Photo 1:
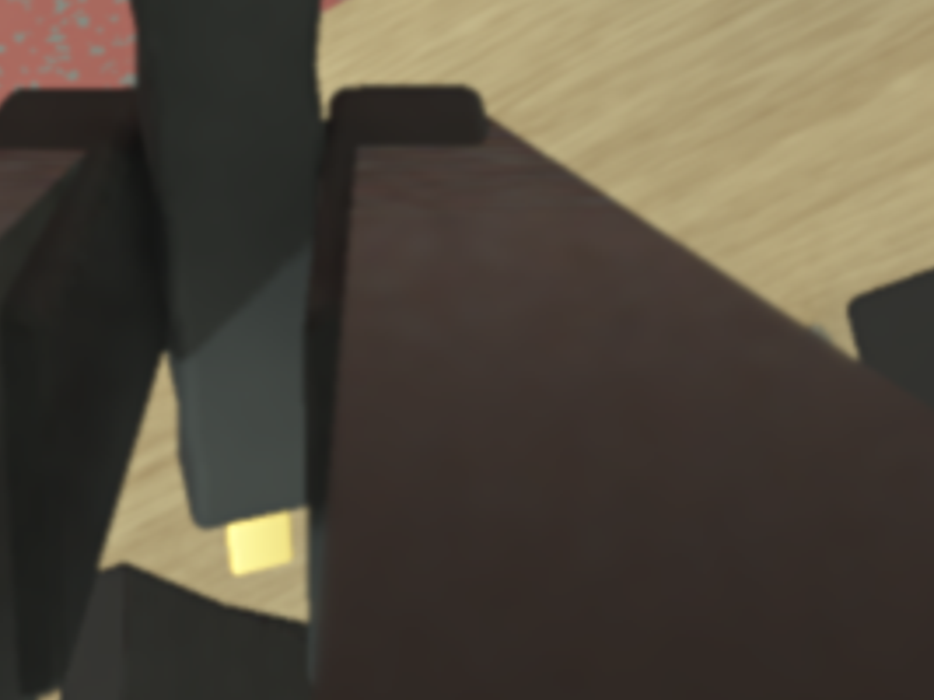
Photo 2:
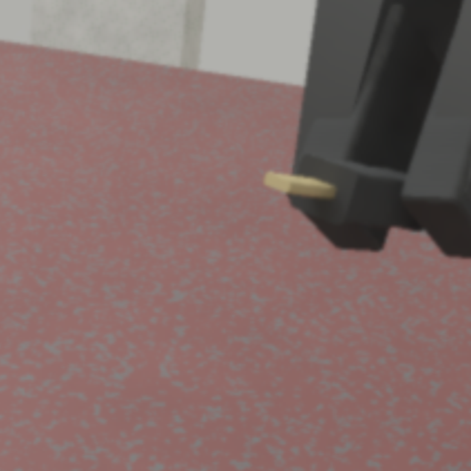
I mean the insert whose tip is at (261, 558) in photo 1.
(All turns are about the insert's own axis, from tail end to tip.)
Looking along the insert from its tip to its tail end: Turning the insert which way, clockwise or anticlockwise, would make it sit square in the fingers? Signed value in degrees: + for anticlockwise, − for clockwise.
15

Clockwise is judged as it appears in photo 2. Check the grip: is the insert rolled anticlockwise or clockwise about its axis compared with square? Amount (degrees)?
clockwise, 15°

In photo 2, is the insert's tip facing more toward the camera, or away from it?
toward

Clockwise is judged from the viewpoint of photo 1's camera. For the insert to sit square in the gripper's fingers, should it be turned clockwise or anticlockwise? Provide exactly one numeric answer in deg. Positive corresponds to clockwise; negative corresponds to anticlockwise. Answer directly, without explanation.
15

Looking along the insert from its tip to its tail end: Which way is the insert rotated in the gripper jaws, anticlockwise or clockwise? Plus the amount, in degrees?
clockwise, 15°

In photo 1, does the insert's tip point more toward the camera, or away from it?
away
